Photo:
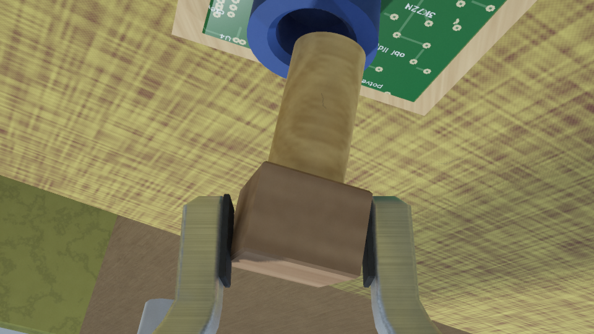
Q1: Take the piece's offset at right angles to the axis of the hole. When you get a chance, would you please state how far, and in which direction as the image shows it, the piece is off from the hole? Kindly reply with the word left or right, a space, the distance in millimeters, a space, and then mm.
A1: right 4 mm
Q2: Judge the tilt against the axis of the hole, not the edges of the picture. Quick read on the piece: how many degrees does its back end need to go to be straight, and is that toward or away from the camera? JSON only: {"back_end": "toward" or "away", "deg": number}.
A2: {"back_end": "toward", "deg": 10.5}
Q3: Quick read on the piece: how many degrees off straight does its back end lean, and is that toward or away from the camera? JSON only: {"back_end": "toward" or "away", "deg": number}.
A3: {"back_end": "away", "deg": 10.5}
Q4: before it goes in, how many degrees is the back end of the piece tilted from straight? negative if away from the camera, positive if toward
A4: -10.5°
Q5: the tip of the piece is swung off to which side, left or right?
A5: right
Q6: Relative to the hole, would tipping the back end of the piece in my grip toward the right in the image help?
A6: Yes
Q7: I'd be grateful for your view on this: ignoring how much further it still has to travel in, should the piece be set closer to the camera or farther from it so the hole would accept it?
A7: closer
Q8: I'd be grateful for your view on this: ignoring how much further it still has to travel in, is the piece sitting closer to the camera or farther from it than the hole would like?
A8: farther
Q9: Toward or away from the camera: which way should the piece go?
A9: Toward the camera
